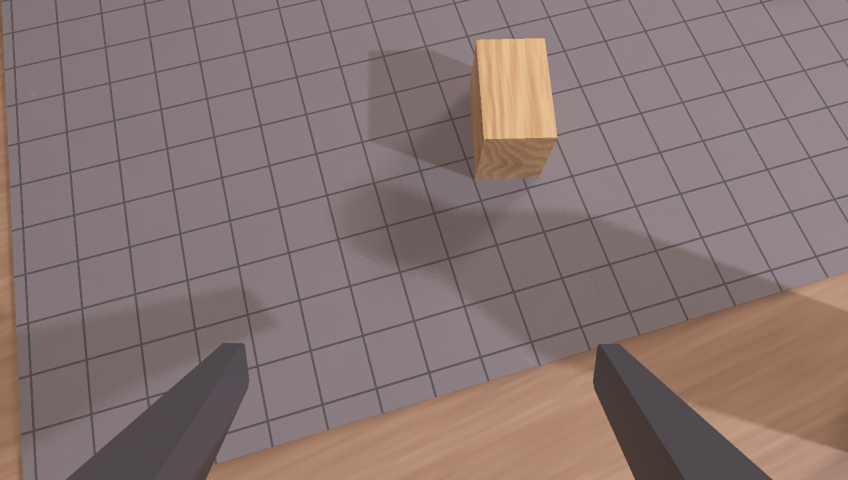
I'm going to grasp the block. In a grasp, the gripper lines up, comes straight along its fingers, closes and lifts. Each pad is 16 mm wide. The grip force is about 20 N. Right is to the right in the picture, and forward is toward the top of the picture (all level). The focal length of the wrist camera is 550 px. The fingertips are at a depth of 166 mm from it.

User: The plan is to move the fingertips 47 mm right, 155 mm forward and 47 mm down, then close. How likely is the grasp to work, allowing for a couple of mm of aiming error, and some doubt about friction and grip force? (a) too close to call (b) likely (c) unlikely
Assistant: a
